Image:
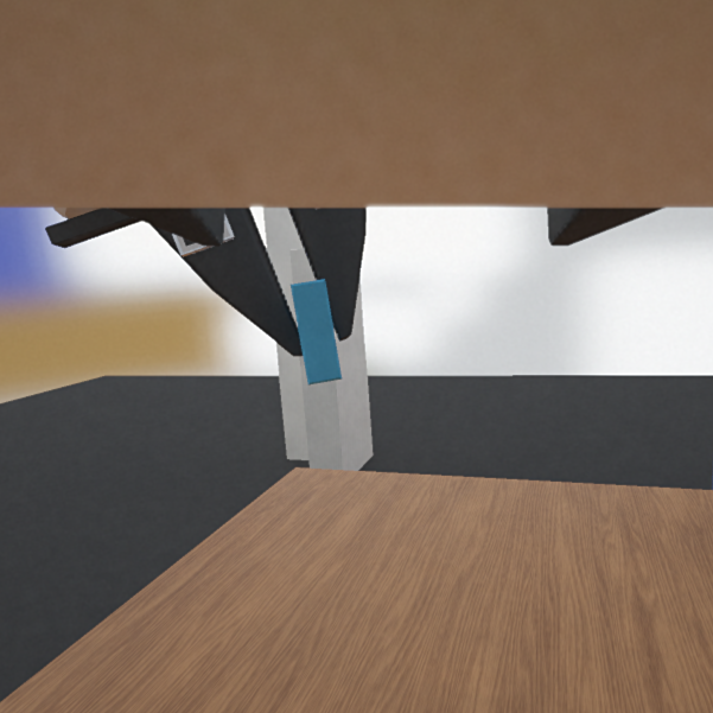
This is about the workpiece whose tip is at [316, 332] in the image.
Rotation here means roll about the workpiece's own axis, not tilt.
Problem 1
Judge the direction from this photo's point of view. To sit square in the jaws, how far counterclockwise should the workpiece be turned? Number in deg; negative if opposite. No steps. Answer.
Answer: 11
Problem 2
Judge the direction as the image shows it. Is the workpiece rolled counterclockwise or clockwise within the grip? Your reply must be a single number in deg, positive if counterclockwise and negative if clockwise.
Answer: -11
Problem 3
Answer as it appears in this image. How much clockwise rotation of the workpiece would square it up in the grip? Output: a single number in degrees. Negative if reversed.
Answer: -11
